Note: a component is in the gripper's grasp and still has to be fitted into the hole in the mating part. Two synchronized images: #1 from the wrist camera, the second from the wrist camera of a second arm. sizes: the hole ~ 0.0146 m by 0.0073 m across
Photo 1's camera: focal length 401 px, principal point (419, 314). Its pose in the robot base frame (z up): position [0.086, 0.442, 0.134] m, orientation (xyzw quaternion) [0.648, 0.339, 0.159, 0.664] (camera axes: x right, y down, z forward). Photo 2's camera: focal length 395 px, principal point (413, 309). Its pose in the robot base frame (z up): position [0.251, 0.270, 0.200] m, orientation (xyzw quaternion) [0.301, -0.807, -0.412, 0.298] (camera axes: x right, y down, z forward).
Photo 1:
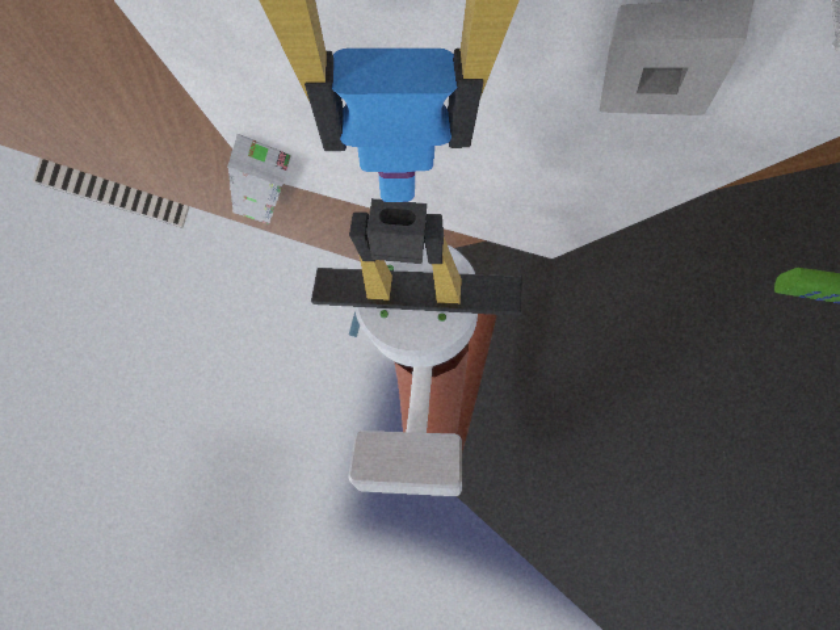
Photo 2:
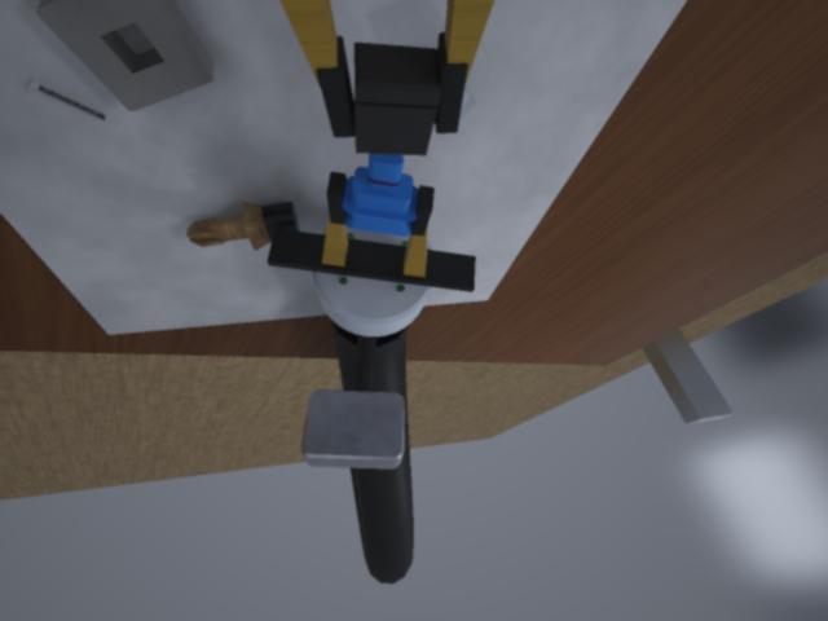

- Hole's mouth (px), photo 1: (397, 216)
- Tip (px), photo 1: (397, 196)
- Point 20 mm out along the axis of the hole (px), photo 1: (395, 186)
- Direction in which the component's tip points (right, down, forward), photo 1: [-0.03, 0.40, 0.91]
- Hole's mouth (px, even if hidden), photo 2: (390, 135)
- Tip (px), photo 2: (386, 156)
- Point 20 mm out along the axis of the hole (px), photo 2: (386, 173)
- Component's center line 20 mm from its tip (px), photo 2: (383, 184)
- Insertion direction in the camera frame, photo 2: [0.13, -0.29, -0.95]
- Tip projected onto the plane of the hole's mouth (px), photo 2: (389, 132)
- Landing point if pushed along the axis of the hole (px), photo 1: (398, 214)
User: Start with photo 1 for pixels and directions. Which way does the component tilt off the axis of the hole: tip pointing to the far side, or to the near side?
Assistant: Near side
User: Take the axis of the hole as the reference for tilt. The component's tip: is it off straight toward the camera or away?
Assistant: Toward, by 5.6°.
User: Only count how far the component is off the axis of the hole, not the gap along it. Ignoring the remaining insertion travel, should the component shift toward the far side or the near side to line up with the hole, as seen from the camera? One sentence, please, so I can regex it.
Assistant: It should shift toward the near side.
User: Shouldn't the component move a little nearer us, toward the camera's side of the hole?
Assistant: Yes
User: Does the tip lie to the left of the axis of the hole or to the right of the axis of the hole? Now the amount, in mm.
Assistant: 0.5 mm right
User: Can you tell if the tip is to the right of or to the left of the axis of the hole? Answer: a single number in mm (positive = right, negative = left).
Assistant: 0.5
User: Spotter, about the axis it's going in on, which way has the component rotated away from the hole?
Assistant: Counterclockwise
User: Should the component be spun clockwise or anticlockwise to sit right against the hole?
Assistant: clockwise
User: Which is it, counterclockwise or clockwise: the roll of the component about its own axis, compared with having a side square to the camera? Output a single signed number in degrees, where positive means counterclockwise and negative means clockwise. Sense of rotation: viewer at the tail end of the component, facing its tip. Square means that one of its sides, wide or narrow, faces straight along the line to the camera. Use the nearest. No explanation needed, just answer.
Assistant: 0.7
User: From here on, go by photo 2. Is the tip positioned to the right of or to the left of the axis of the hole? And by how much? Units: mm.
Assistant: 0.5 mm left
